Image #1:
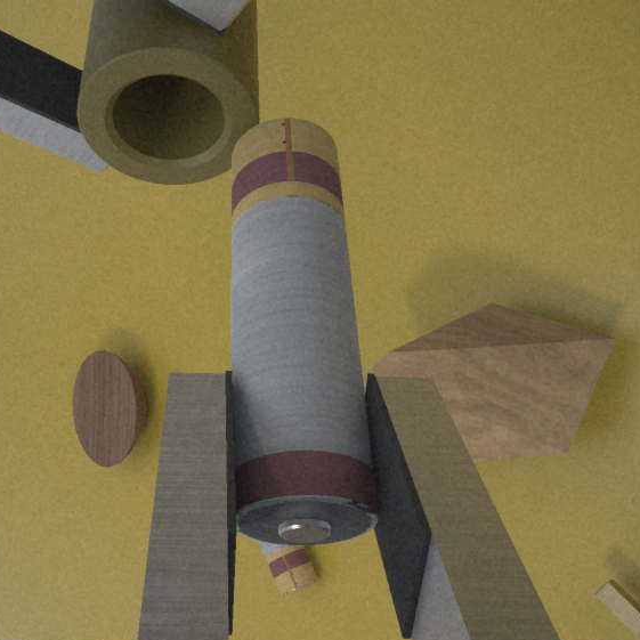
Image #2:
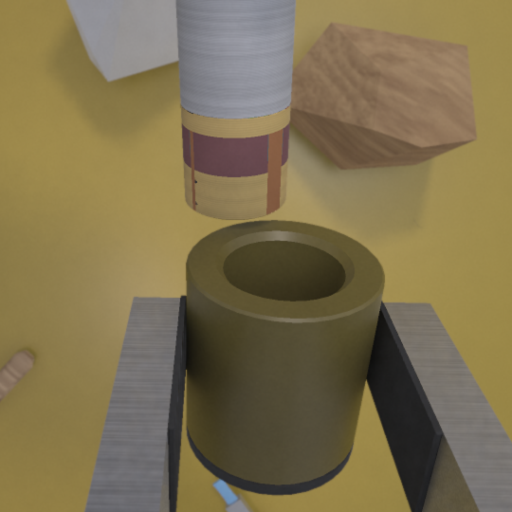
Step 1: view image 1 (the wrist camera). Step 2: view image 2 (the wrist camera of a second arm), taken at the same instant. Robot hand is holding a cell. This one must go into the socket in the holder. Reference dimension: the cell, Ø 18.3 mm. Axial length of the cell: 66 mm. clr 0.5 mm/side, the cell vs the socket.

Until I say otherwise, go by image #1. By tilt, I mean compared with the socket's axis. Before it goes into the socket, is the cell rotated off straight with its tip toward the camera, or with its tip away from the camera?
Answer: It's rotated with its tip away from the camera.
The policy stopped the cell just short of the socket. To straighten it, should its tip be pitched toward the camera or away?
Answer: Its tip should be pitched toward the camera.
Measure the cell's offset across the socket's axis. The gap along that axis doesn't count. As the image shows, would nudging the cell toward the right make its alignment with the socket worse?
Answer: Yes
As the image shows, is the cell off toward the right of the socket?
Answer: Yes
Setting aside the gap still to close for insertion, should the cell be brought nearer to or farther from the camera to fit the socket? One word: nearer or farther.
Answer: nearer
